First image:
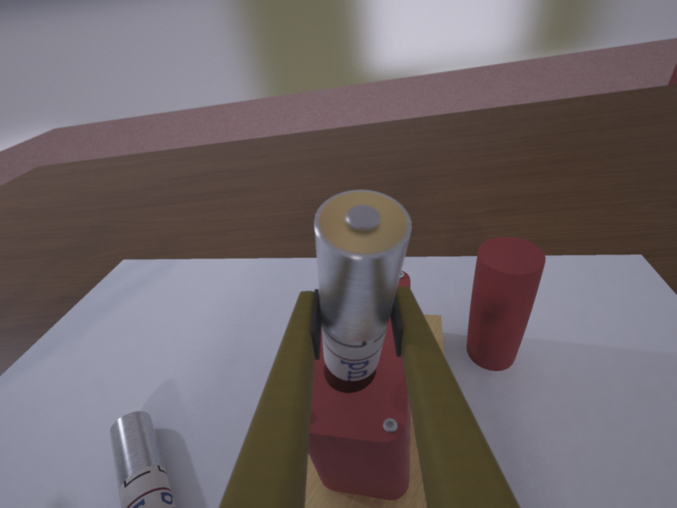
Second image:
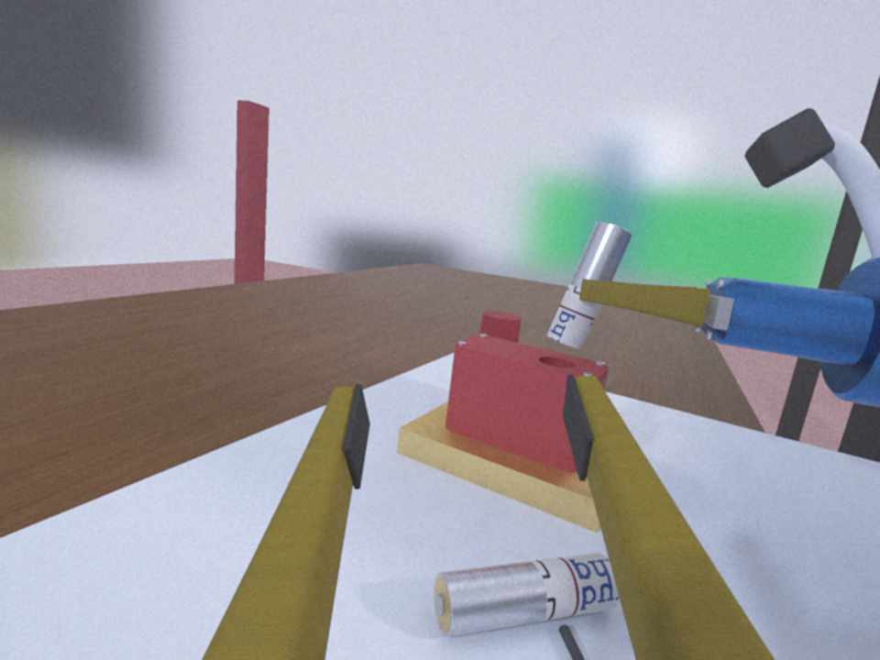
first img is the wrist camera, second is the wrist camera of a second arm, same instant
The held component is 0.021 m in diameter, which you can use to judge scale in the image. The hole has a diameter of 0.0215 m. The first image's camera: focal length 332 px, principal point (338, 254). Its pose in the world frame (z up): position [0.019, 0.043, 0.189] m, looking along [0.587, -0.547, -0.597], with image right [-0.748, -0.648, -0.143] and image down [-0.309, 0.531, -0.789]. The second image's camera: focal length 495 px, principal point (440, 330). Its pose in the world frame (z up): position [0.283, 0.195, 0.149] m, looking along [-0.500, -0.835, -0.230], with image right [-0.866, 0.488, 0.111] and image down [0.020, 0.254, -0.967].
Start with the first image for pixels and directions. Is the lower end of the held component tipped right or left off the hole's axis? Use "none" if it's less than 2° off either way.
Left
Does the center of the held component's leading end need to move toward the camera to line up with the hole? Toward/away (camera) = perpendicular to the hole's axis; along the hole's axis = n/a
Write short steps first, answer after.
The first image: lower end at (351, 353), hole at (349, 368)
The second image: lower end at (563, 342), hole at (557, 362)
Let g be the gap along the axis, d the offset away from the first image's camera, and s the offset to the right in the first image
s ≈ 1.7 mm
In the first image it looks 5.0 mm out along the axis: 0.56 g + 0.83 d - 0.01 s = 5.0
In the second image it looks 11.9 mm out along the axis: 0.97 g - 0.02 d + 0.26 s = 11.9
Solving: g = 11.8 mm, d = -1.9 mm
Answer: No
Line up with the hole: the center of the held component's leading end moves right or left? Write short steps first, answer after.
Lower end at (351, 353), hole at (349, 368)
Gap along the axis ≈ 11.8 mm
Pushed straight in, it lands at (355, 371)
Its miss has a component of 4.3 px right
Scale that way ≈ 2.5 px/mm
Offset = 4.3 / 2.5 = 1.7 mm
Answer: Left
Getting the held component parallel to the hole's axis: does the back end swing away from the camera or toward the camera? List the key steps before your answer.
If it were straight, the held component would be seen about 37° from end-on
It's seen about 23° from end-on
Its back end leans 37 - 23 = 14° toward the camera, so its lower end points away from the camera
Answer: Away
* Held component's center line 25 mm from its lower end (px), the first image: (354, 321)
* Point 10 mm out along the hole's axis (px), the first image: (346, 352)
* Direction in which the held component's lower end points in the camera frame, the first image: [-0.01, 0.64, 0.77]
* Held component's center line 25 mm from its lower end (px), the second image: (581, 302)
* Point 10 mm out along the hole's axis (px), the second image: (559, 345)
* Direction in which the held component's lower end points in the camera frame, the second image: [-0.37, 0.92, 0.16]
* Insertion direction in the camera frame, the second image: [-0.11, 0.97, 0.23]
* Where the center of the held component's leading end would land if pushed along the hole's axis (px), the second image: (560, 361)
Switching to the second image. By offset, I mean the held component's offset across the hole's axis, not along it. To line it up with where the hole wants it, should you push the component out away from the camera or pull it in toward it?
Pull in
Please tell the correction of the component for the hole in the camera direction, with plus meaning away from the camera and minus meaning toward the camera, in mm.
-1.9 mm
